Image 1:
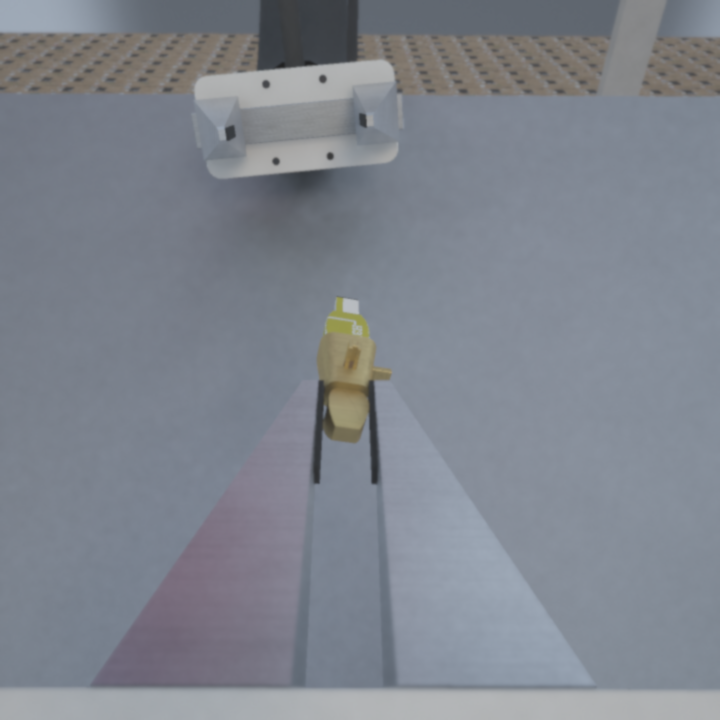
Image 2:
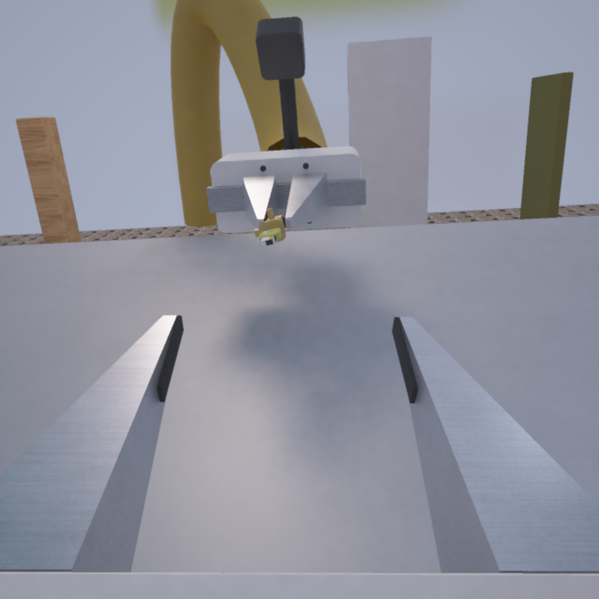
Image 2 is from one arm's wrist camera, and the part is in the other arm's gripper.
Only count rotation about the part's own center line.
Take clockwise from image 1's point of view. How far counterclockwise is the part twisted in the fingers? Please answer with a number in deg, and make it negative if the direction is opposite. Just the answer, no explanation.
-11
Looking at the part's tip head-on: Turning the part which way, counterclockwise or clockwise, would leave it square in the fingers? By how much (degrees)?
Clockwise, 11 deg
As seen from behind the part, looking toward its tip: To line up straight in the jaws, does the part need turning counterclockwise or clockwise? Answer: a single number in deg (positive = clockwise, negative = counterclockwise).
-11
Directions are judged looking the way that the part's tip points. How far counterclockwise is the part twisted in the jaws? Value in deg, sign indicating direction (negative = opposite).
-11
